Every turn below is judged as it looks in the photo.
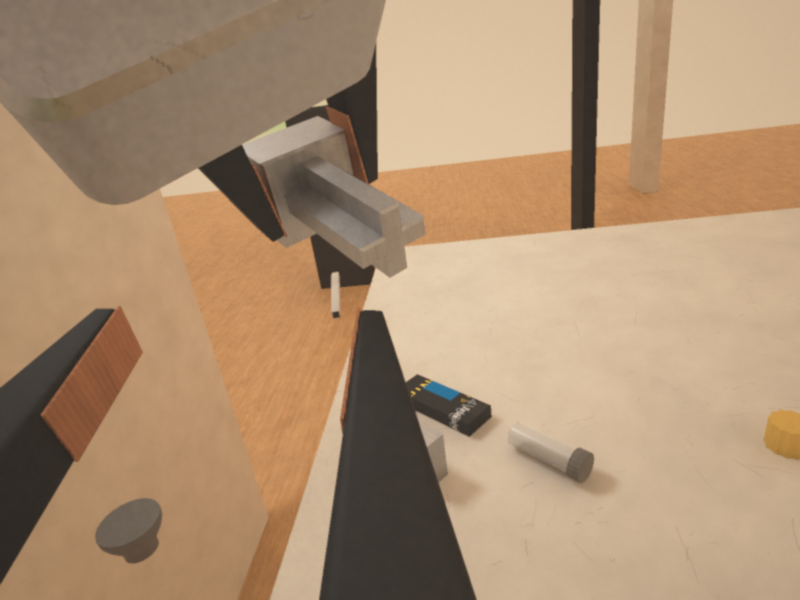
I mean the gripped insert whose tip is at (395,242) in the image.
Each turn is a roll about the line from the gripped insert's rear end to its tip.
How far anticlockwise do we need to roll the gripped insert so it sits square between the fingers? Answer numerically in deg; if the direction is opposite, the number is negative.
6.6
